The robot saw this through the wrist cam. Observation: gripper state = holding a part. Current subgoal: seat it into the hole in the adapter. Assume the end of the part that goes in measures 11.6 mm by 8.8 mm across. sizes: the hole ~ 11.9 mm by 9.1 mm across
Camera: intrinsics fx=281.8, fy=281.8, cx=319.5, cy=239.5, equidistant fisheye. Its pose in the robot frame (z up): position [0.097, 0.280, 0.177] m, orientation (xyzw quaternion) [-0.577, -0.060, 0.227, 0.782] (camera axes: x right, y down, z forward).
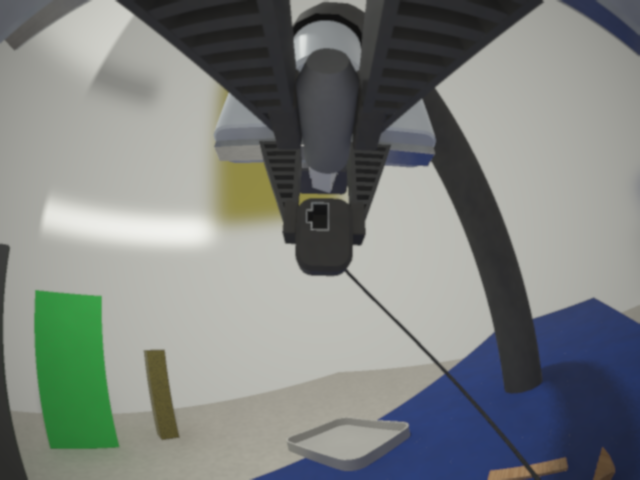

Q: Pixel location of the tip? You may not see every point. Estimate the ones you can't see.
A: x=326, y=176
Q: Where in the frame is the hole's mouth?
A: x=320, y=216
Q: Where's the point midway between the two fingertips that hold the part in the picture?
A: x=327, y=129
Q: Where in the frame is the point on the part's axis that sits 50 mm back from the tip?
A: x=327, y=71
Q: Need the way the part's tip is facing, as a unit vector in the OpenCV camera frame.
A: [0.02, 0.25, 0.97]
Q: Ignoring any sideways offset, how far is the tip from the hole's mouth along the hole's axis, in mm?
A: 24.0 mm
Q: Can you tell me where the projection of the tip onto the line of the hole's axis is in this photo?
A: x=320, y=194
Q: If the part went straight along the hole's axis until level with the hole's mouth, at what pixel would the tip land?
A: x=324, y=201
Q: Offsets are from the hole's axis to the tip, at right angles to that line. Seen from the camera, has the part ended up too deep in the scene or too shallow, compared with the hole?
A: Too deep
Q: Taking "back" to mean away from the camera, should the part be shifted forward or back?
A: forward
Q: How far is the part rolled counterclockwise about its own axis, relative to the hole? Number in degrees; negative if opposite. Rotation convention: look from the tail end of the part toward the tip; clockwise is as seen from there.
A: -19
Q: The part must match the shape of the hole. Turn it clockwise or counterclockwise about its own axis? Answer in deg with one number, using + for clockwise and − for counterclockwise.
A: -19
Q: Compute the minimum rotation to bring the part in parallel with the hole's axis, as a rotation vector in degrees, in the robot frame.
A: [0, 0, 2]
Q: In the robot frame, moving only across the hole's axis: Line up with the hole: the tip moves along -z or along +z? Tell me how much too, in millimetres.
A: -z, 6.4 mm
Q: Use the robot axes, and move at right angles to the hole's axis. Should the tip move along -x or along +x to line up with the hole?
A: -x
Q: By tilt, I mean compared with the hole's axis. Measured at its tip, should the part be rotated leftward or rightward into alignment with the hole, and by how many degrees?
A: Leftward, 2°
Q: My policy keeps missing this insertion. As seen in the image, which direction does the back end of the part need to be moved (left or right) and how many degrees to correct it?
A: Right, 2 degrees
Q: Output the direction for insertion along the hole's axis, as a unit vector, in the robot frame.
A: [-0.43, 0.90, 0.09]
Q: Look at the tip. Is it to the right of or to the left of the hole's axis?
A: Right
